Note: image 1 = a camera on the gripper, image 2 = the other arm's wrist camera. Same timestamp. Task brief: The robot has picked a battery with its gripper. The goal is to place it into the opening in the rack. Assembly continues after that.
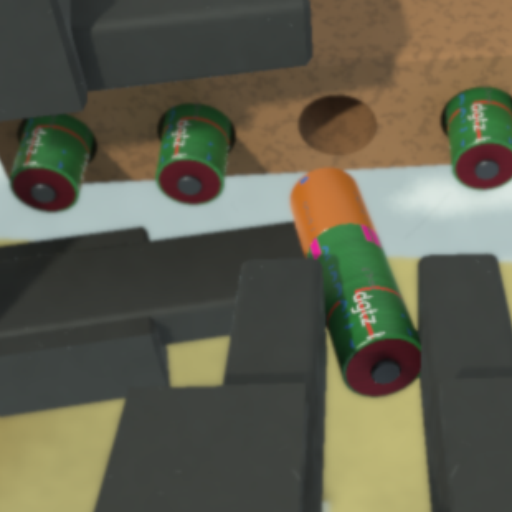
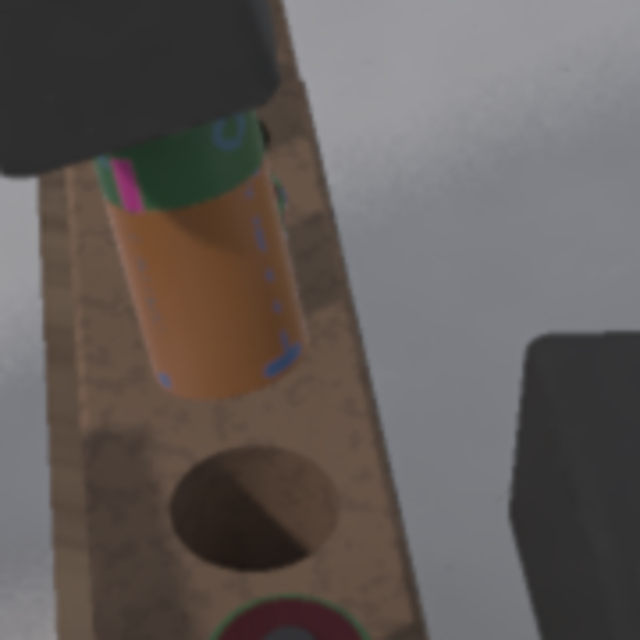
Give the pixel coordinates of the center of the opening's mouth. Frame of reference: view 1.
(337, 126)

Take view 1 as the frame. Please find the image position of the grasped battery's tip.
(324, 196)

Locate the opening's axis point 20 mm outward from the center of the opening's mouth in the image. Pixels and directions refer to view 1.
(337, 191)

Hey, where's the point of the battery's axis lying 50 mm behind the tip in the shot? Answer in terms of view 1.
(384, 368)

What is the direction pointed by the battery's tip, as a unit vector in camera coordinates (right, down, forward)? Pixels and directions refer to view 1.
[-0.23, -0.64, 0.74]

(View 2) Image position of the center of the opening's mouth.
(254, 506)

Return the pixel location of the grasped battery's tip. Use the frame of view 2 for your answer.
(232, 358)

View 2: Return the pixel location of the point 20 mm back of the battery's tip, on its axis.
(180, 162)

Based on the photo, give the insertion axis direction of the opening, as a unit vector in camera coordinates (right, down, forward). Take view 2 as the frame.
[0.07, 0.70, 0.71]

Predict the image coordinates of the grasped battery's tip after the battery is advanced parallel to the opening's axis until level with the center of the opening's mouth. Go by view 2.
(241, 527)

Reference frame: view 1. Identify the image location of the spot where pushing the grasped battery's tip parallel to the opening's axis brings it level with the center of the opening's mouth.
(325, 121)

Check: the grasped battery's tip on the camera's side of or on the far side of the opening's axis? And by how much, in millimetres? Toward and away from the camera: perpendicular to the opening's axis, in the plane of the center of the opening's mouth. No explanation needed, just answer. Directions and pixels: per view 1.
camera's side, 1.4 mm

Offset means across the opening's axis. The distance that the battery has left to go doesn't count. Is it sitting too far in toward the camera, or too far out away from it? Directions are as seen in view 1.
Too far in toward the camera

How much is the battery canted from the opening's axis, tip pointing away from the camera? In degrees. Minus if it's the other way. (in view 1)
10

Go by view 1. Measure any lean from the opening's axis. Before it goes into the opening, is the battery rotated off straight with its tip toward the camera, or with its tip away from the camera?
It's rotated with its tip away from the camera.
